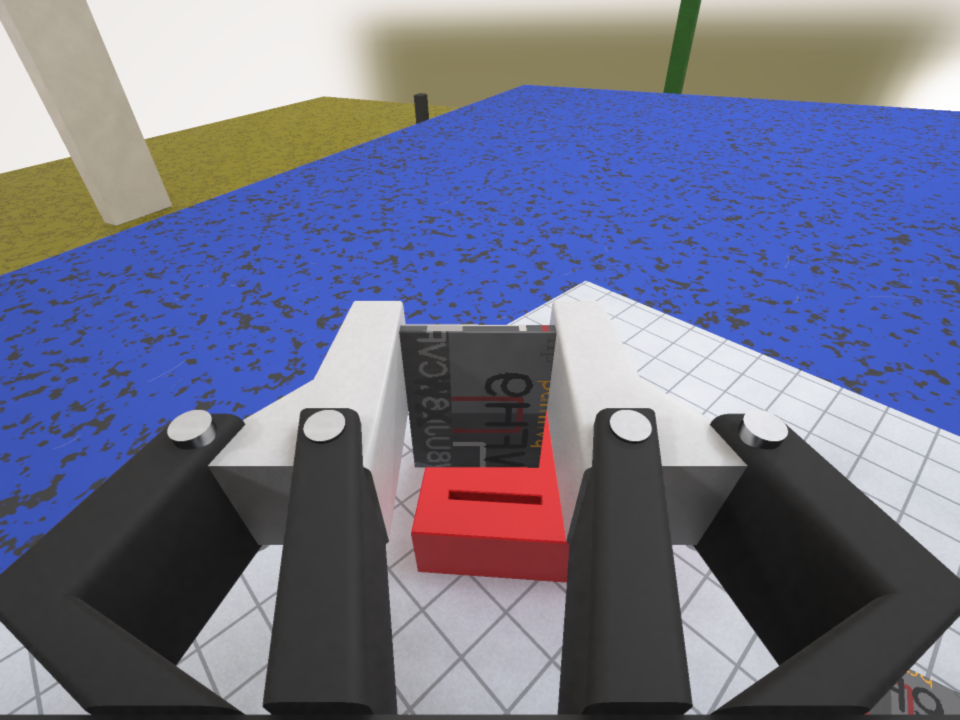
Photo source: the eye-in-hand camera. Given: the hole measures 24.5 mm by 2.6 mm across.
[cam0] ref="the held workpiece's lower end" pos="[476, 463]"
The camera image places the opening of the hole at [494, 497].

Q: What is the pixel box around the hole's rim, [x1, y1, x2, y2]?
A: [447, 490, 541, 504]
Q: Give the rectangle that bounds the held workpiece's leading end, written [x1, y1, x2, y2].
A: [414, 459, 538, 468]
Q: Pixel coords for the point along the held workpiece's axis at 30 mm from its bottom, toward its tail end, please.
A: [477, 338]
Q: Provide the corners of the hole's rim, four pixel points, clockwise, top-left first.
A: [449, 490], [541, 495], [541, 504], [447, 498]
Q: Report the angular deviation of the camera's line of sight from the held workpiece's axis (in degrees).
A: 40°
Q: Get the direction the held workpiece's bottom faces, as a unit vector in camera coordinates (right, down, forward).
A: [-0.01, 0.79, 0.62]
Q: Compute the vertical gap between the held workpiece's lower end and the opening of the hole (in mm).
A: 32 mm
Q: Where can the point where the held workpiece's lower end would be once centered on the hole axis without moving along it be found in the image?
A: [494, 407]
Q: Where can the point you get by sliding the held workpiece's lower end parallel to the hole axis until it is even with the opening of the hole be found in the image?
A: [480, 553]
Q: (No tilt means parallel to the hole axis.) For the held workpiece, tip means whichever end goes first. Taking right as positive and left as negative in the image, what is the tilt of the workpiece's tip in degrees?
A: -2°
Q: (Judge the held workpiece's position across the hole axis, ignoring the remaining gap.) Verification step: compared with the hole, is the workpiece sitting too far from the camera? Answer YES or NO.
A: NO
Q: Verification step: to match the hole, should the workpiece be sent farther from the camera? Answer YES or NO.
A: YES
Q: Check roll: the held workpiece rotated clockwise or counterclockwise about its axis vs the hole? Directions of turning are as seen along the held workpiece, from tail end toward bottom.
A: counterclockwise
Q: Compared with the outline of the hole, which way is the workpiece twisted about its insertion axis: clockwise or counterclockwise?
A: It's twisted counterclockwise.
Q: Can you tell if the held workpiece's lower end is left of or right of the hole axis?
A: left
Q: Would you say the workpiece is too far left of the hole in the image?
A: Yes
